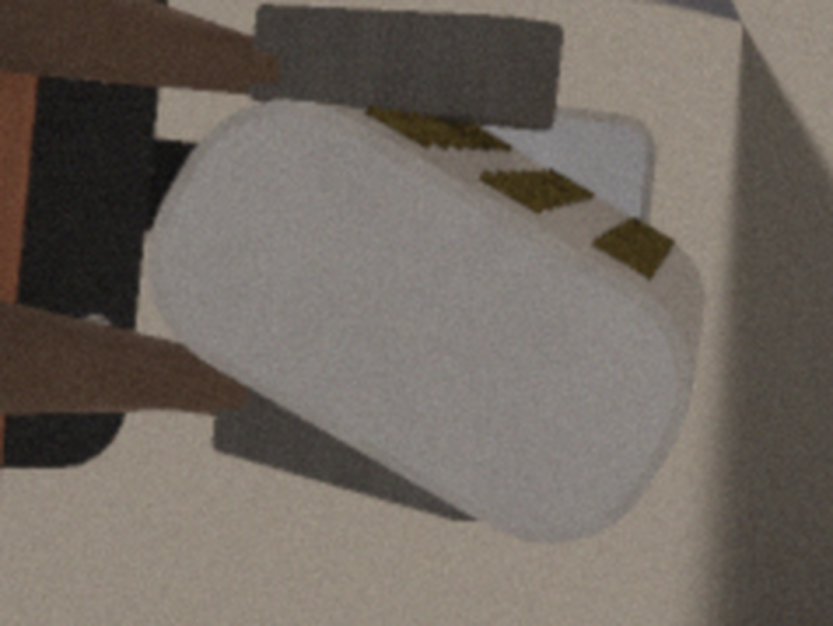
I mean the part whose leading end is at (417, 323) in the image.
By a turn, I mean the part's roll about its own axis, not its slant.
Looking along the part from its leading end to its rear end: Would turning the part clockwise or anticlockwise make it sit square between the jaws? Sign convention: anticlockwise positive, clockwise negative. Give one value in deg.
24
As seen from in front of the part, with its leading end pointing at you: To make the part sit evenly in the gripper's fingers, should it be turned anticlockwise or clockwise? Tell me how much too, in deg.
anticlockwise, 24°
